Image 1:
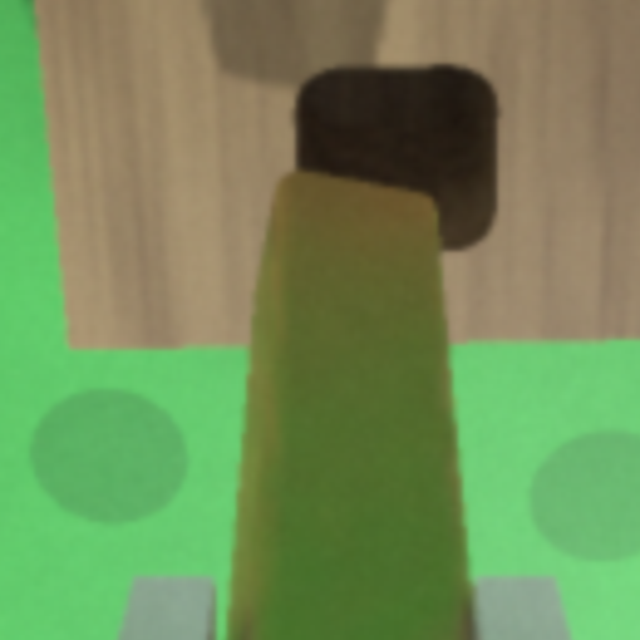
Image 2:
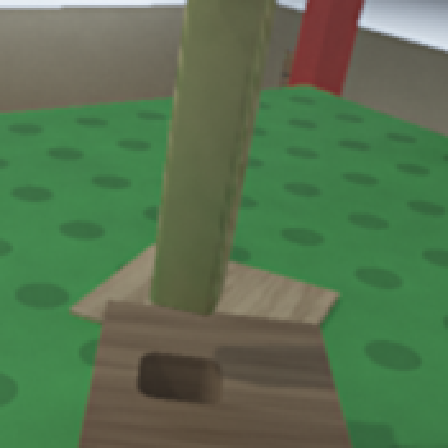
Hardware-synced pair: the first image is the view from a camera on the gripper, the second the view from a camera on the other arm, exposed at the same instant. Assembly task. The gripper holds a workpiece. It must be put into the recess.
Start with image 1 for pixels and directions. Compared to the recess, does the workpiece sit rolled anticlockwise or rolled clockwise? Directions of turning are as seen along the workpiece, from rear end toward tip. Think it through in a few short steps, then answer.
Across its tip, its midline runs from (269,239) to (418,266)
Matched to the recess, that would run from (268,254) to (420,251)
So it's rolled about 13° clockwise
So: Clockwise
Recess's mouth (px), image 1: (396,161)
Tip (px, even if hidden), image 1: (344,252)
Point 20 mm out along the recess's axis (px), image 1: (400,239)
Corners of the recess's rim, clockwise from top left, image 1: (292,67), (499,63), (496,251), (298,254)
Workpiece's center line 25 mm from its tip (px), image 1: (344,372)
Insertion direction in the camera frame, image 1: [0.00, -0.49, 0.87]
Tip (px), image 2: (186,296)
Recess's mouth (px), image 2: (180,377)
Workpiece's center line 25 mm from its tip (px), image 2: (201,199)
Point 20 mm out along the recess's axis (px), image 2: (190,309)
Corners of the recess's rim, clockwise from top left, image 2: (140,350), (221,359), (223,406), (135,396)
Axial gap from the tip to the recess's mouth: 20.4 mm
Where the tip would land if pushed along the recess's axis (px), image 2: (176,365)
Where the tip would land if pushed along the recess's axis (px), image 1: (344,172)
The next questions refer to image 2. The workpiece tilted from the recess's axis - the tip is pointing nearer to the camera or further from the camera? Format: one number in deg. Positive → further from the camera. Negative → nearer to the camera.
0
